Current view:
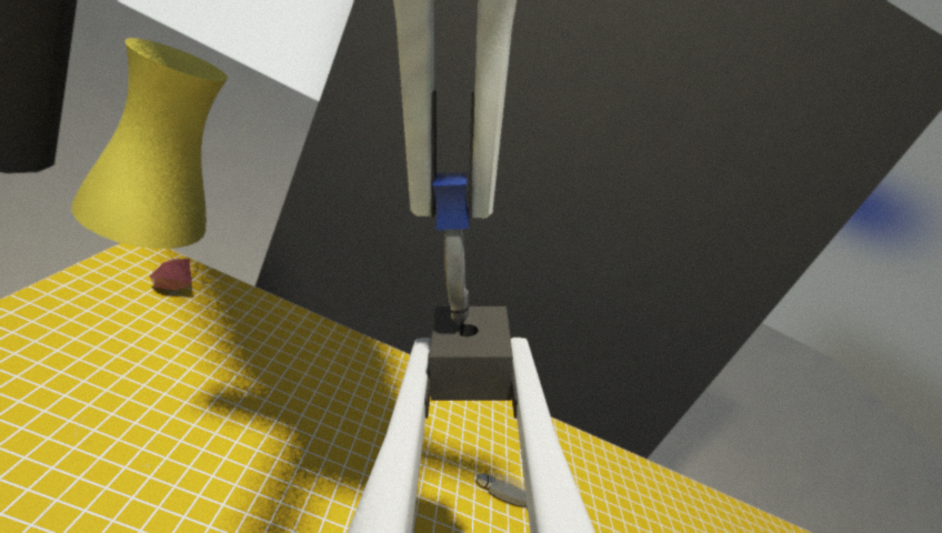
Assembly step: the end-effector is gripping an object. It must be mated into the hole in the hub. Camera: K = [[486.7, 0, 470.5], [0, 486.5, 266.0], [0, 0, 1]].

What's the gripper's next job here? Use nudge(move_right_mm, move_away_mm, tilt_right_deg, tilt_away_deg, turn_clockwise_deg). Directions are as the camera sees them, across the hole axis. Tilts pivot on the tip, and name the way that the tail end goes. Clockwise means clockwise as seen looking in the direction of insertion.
nudge(2.6, -1.0, 2, 0, 0)
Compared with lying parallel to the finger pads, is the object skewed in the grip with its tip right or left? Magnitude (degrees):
4° right
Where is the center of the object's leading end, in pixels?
(458, 322)
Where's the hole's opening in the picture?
(466, 330)
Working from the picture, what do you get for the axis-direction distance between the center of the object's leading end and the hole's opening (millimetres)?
2.5
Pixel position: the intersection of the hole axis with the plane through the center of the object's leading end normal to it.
(466, 323)
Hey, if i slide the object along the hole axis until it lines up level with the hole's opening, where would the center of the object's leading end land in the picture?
(458, 328)
